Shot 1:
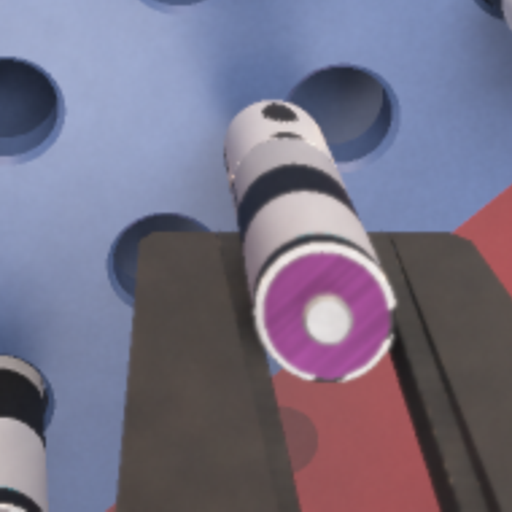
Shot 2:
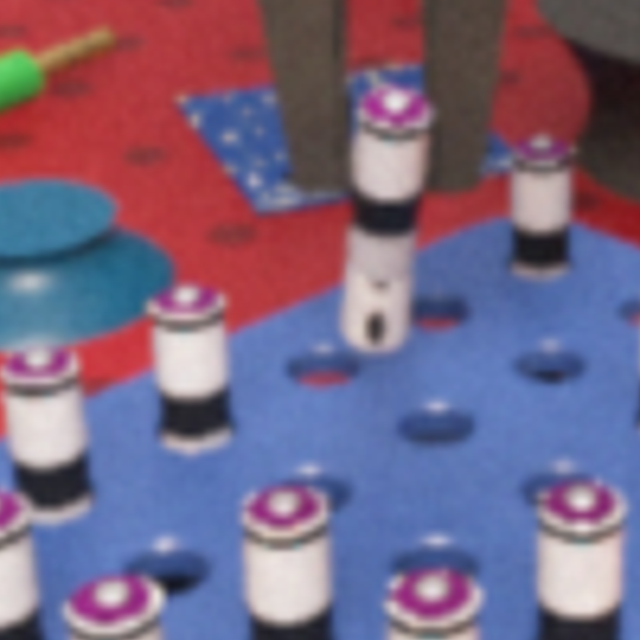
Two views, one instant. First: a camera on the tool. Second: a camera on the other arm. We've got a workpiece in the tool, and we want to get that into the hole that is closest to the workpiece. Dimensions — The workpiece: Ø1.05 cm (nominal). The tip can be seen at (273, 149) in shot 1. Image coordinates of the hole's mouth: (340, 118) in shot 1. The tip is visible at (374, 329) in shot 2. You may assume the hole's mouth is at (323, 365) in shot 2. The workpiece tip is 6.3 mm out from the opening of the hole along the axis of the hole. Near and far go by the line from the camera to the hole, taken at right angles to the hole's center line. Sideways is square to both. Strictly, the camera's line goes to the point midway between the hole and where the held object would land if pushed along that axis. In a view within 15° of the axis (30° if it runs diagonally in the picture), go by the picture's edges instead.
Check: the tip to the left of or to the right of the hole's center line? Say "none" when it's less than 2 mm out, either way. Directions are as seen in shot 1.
Left

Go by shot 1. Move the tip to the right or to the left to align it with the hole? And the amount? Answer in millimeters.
7.8 mm right

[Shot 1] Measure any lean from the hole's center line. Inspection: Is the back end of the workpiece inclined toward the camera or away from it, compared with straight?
The back end is inclined 15° toward the camera.

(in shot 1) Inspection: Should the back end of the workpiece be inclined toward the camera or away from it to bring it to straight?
The back end should be inclined 15° away from the camera.

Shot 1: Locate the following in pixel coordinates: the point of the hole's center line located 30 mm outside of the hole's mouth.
(415, 284)

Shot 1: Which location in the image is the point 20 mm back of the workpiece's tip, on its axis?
(293, 211)

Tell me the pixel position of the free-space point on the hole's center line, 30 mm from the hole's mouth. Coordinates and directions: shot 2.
(316, 196)

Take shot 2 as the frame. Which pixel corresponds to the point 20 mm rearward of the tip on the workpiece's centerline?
(383, 233)

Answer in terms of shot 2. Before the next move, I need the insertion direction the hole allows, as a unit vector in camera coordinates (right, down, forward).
[-0.01, 0.90, 0.43]

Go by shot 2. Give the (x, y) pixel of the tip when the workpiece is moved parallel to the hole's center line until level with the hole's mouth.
(375, 363)

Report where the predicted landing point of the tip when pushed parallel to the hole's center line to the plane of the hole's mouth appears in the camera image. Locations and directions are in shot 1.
(263, 120)

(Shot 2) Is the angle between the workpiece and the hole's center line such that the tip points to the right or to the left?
Left

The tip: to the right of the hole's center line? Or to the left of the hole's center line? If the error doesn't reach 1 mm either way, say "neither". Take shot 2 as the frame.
Right

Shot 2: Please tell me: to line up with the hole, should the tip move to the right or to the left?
Left
